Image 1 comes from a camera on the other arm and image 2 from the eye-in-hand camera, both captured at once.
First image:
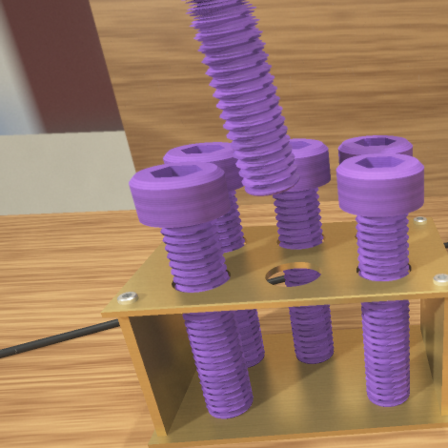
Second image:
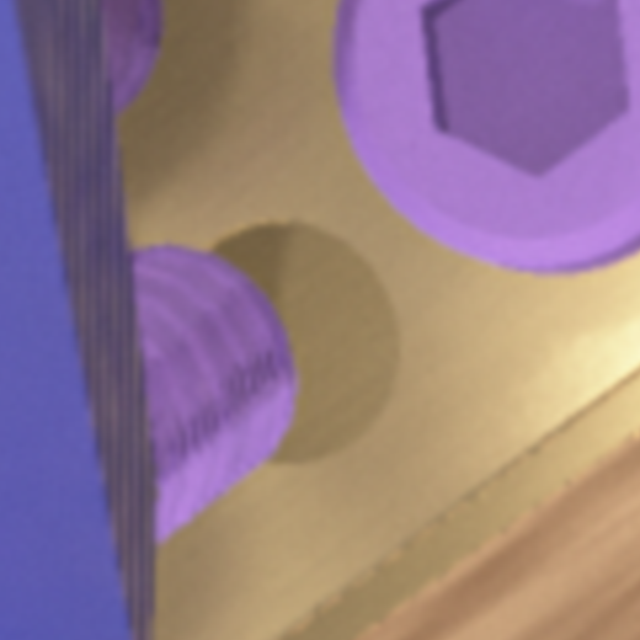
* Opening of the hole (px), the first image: (293, 273)
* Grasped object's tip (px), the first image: (273, 184)
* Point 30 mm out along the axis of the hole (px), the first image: (280, 177)
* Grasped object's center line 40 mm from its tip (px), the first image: (225, 24)
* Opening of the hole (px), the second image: (282, 342)
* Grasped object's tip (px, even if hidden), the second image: (179, 367)
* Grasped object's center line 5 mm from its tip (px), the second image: (159, 378)
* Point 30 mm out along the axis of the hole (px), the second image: (187, 328)
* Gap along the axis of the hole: 29 mm
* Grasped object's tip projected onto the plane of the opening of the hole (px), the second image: (270, 376)
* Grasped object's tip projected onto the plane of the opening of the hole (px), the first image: (286, 276)

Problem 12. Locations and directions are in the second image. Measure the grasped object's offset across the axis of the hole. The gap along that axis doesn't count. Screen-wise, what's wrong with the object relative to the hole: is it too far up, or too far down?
It's too far down on the screen.

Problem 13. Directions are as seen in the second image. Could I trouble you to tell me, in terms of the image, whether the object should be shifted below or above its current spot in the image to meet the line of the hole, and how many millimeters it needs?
Above, 2 mm

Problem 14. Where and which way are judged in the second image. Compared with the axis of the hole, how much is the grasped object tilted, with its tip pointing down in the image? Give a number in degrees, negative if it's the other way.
-9.6

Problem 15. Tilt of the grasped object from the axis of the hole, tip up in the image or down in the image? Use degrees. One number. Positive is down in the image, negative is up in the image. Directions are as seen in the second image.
-9.6
